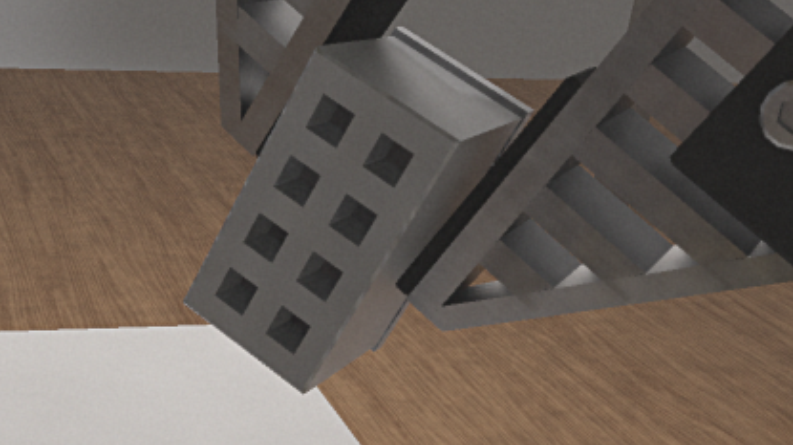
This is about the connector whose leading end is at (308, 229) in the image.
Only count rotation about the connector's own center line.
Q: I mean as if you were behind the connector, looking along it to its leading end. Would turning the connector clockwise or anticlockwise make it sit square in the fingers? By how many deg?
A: anticlockwise, 8°

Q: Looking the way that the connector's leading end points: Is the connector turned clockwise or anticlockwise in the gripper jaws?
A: clockwise

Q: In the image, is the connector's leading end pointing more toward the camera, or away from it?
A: toward
